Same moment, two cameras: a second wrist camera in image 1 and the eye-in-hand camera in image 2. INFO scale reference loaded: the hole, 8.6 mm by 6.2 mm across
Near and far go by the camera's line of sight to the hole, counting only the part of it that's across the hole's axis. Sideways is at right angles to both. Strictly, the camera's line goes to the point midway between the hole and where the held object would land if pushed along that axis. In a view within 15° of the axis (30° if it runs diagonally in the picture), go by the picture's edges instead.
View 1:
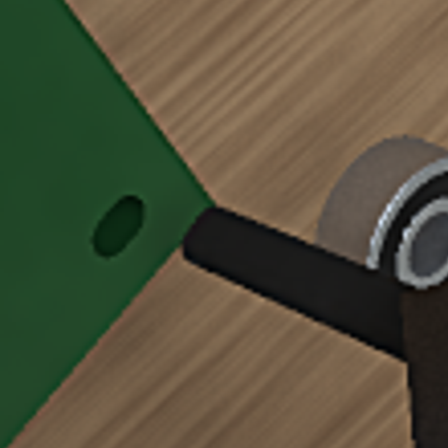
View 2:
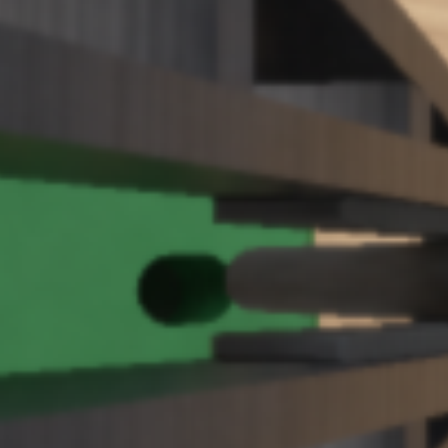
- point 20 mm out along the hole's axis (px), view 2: (246, 283)
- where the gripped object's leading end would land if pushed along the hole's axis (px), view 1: (139, 200)
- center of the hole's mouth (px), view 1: (119, 226)
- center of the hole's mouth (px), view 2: (186, 289)
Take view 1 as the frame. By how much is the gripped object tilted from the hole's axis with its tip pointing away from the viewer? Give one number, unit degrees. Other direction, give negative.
-3.1
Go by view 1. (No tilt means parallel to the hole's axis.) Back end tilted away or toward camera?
away
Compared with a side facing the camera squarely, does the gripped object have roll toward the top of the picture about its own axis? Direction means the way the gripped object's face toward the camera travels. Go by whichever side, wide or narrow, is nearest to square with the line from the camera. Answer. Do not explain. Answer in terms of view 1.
yes
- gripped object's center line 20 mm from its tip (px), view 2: (363, 279)
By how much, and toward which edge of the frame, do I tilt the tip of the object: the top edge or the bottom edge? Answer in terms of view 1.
3.4° toward the top edge
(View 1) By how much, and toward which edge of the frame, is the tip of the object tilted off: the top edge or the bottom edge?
3.4° toward the bottom edge
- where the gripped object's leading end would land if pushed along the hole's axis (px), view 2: (232, 282)
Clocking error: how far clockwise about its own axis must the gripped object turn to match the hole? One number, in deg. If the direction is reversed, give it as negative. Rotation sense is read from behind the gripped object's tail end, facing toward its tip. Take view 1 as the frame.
-0.1
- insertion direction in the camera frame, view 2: [-0.41, 0.04, 0.91]
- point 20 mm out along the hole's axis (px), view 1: (229, 288)
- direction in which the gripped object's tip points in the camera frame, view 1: [-0.58, -0.33, 0.74]
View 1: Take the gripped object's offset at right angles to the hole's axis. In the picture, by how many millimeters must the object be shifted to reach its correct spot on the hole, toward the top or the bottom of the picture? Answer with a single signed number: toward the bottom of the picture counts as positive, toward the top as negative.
+4 mm
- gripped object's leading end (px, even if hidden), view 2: (267, 278)
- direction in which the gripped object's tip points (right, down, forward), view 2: [-0.47, 0.01, 0.88]
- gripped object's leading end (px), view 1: (200, 232)
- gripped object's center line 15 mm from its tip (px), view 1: (300, 276)
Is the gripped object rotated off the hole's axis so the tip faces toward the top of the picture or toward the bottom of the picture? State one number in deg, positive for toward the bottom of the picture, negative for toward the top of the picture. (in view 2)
-1.7
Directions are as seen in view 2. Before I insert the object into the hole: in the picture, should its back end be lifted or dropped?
Lifted
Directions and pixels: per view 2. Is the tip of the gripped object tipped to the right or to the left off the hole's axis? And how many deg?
4.2° left
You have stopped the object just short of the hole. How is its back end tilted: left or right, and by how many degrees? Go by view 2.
Right, 4.2°
